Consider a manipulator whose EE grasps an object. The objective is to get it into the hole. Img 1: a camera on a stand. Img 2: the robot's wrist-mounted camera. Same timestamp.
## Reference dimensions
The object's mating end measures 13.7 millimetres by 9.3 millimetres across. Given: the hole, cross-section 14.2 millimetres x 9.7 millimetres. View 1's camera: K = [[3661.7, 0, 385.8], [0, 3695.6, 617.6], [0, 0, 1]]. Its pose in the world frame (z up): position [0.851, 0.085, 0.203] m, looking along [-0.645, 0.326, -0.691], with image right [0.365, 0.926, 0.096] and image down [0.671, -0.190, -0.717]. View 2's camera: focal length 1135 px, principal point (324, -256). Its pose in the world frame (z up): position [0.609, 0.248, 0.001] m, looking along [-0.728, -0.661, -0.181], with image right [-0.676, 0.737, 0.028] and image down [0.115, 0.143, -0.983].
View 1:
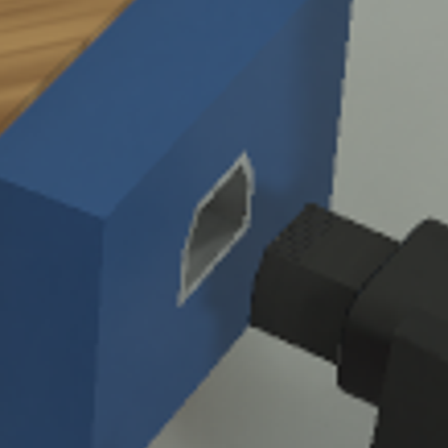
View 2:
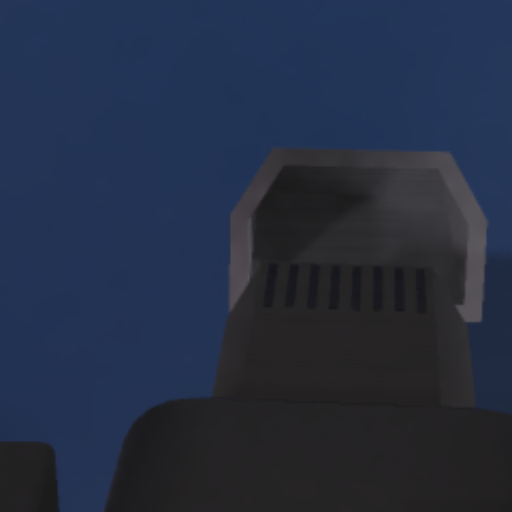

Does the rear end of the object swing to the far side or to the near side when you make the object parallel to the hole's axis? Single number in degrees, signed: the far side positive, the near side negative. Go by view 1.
+1.6
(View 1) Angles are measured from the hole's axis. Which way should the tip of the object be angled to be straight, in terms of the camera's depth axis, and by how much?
Toward the camera, 1.6°
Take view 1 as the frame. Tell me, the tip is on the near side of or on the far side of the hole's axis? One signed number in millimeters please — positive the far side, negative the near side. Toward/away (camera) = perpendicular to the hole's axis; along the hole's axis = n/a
-0.4
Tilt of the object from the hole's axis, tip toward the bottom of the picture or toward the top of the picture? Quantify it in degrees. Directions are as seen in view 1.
up, 2.8 deg
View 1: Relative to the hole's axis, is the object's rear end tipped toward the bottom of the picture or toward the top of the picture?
down
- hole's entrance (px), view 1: (217, 222)
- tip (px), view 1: (282, 257)
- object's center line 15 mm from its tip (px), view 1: (403, 311)
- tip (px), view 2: (346, 332)
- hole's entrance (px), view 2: (358, 235)
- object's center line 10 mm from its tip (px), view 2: (340, 477)
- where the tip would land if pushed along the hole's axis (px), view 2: (343, 241)
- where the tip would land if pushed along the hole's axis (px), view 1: (213, 230)
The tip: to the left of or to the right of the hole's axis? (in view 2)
left
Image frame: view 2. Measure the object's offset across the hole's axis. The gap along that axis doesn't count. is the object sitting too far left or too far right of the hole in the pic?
too far left
